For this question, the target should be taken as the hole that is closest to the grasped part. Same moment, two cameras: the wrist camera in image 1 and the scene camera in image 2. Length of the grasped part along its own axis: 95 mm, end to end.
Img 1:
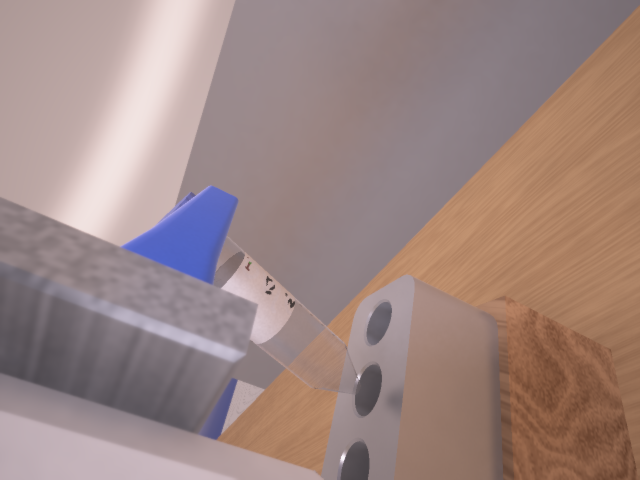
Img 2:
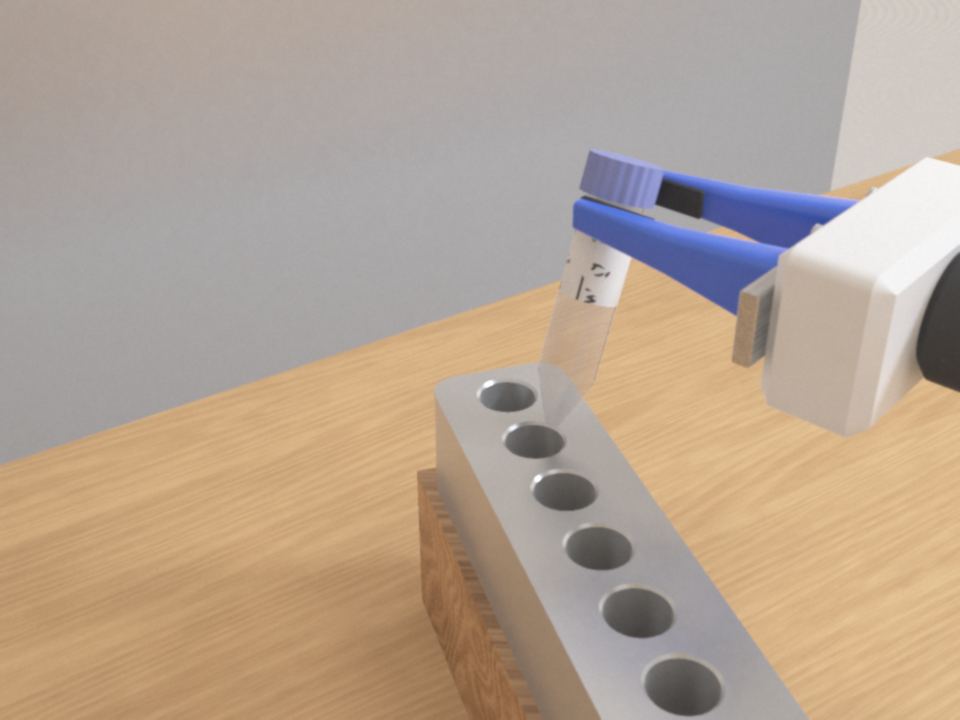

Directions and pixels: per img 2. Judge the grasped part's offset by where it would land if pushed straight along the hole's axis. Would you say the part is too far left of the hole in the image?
No
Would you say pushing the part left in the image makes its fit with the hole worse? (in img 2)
No
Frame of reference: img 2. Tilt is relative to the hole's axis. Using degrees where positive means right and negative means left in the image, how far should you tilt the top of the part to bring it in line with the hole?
-13°
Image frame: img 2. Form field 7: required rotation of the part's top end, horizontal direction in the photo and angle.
Left, 13°
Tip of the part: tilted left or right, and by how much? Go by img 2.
Left by 13°
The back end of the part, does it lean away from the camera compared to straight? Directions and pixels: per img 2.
Yes
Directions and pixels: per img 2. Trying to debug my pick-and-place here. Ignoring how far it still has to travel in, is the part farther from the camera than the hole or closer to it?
Closer
